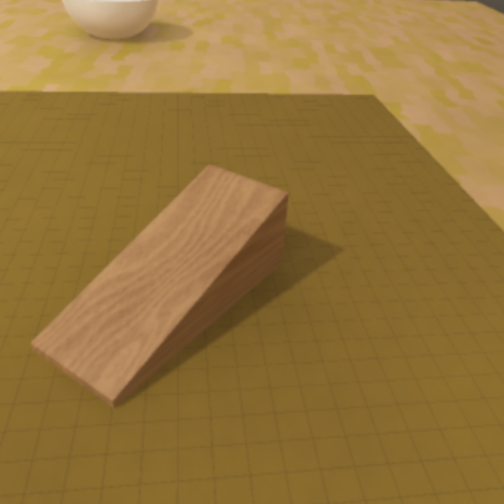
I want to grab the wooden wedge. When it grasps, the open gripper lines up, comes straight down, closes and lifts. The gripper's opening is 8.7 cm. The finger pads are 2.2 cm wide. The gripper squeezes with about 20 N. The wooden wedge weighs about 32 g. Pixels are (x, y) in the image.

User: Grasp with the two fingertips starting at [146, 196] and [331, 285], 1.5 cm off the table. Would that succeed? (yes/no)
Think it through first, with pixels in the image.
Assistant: Way in: clear.
The fingers overlap it by 1.5 cm from their tips.
Width at the pads: 3.5 cm
Once gripped, the pads press on it head-on.
Weight: about 32 g
Center of mass: [194, 260], 1.6 cm horizontally from the middle of where it's gripped
The pads can hold that.
Answer: yes
